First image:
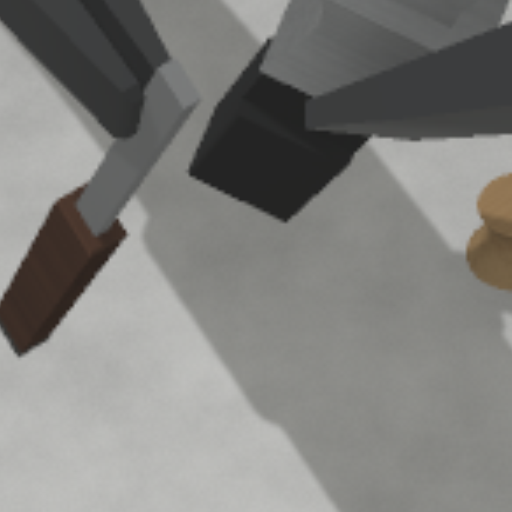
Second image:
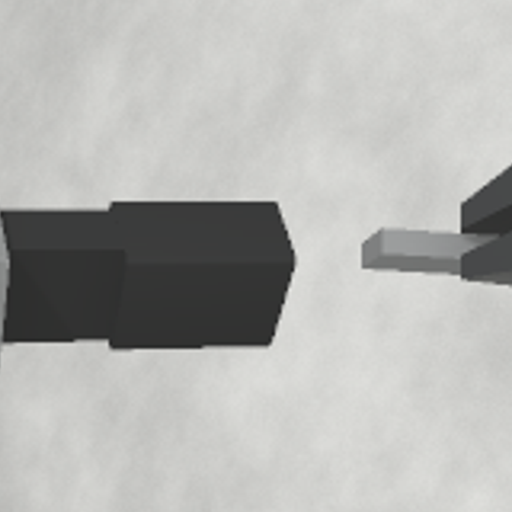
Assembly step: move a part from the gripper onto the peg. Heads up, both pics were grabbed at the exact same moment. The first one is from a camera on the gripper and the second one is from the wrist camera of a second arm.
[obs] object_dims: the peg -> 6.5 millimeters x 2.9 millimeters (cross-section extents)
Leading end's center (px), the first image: x=252, y=163
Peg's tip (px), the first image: x=179, y=83
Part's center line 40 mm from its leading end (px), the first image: x=374, y=29
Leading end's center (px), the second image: x=274, y=275
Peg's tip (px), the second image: x=371, y=248
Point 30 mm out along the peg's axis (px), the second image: x=116, y=232
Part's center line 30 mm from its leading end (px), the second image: x=35, y=277
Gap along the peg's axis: 7.1 mm
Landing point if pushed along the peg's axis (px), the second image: x=328, y=278
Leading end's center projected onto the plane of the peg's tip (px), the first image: x=237, y=179

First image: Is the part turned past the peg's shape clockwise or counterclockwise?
counterclockwise

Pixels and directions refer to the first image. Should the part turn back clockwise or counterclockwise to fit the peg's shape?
clockwise

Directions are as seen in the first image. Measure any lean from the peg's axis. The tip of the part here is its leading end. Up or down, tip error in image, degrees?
Down 3°

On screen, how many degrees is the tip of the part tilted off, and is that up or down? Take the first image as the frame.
3°, down

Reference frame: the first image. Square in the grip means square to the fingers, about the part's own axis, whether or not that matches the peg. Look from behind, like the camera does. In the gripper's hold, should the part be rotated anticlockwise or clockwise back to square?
It should be rotated anticlockwise by 24 degrees.

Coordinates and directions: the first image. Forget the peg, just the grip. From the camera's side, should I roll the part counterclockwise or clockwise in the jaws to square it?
counterclockwise

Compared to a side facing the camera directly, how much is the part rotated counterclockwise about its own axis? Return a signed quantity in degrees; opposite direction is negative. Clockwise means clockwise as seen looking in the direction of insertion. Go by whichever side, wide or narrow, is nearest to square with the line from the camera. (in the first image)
18

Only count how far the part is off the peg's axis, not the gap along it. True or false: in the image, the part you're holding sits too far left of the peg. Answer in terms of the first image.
False

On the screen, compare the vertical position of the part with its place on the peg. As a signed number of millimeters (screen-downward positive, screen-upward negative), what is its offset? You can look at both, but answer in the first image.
+12.9 mm

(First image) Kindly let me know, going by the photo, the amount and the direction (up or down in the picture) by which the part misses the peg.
Down, 12.9 mm
